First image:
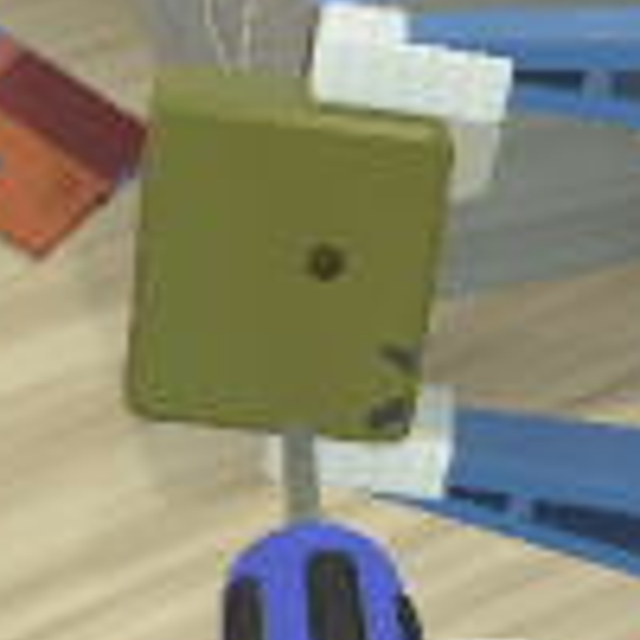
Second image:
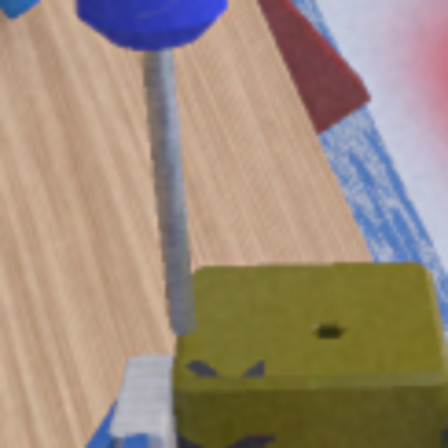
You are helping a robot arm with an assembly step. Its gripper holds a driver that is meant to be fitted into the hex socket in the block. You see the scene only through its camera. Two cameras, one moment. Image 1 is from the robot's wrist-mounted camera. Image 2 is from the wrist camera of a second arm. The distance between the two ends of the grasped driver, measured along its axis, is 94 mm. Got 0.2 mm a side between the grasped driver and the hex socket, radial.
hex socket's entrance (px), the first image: [325, 265]
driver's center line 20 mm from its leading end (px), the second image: [168, 180]

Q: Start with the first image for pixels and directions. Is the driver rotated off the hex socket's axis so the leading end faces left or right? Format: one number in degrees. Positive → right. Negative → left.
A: -0.9
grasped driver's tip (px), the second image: [182, 329]
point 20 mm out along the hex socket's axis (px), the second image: [325, 179]
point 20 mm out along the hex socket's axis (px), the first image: [332, 332]
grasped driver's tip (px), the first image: [296, 432]
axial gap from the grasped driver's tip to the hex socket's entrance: 0.2 mm

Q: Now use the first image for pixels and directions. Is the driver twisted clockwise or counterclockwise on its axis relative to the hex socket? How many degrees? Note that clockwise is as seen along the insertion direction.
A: Hard to tell from this view: probably between 26.0° clockwise and 17.0° counterclockwise. A closer look or another angle would help.
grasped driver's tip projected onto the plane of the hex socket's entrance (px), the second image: [182, 330]
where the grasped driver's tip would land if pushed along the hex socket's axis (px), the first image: [296, 432]
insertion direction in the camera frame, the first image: [-0.03, -0.46, 0.89]

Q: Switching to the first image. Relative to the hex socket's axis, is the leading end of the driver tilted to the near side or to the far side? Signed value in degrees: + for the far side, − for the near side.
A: -0.2

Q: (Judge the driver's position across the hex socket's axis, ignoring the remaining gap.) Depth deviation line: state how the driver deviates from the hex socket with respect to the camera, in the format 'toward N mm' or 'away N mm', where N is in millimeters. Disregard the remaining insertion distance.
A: away 17.2 mm

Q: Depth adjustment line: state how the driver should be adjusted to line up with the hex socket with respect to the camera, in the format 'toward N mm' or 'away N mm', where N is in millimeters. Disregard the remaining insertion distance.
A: toward 17.2 mm
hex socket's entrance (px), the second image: [327, 330]

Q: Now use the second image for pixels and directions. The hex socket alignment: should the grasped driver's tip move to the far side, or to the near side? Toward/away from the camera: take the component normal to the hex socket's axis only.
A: near side
